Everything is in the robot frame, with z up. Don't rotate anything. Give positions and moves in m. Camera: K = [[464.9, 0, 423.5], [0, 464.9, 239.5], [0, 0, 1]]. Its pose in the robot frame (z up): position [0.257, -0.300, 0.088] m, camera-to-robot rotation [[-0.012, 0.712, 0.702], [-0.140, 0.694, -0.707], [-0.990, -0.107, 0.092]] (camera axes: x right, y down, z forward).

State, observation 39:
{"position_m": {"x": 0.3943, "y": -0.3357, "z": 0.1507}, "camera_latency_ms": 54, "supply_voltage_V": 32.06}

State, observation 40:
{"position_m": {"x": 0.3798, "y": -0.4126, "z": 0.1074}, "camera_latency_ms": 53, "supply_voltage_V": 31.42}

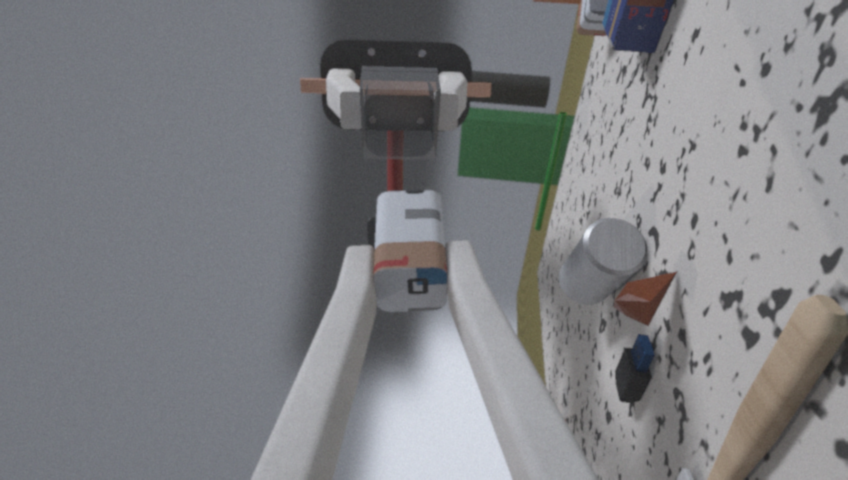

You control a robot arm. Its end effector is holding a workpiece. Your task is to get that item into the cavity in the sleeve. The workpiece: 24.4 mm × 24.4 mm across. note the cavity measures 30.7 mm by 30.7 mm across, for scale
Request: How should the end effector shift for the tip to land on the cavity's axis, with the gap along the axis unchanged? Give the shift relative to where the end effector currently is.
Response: {"x": -0.0164, "y": 0.0001, "z": 0.0029}

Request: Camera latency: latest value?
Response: 53 ms

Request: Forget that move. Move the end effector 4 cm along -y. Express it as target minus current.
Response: {"x": 0.0000, "y": -0.0400, "z": 0.0000}
